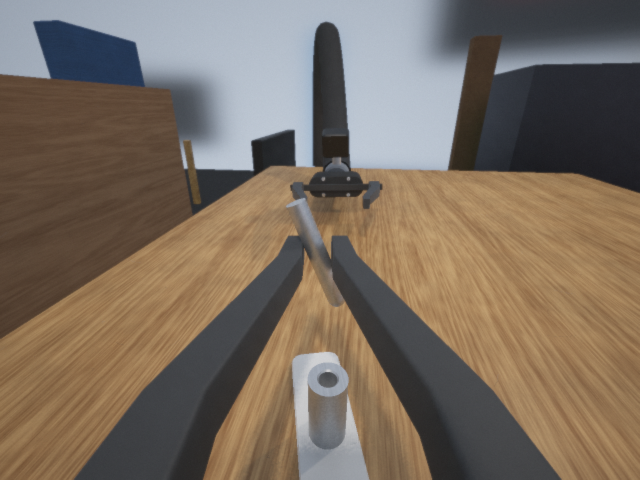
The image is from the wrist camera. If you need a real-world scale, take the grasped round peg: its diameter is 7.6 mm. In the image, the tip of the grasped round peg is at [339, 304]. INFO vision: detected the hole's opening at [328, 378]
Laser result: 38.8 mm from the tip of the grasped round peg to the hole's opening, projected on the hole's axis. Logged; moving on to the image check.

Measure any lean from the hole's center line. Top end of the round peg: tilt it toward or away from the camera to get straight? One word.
toward
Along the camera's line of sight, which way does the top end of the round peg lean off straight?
Away from the camera
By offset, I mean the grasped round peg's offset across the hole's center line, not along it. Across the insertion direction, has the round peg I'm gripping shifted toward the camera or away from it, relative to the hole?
It has shifted away from the camera.
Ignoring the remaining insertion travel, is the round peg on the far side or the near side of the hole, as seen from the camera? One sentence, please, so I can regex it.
It is on the far side.
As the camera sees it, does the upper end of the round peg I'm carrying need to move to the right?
Yes
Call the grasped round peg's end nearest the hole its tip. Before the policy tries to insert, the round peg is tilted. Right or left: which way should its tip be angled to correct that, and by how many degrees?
Left, 22 degrees
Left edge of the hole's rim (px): [318, 377]
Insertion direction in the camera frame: [0.00, 0.92, 0.40]
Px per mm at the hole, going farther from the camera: 1.8
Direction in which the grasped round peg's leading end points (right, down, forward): [0.37, 0.87, 0.33]
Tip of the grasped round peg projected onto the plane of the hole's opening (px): [337, 374]
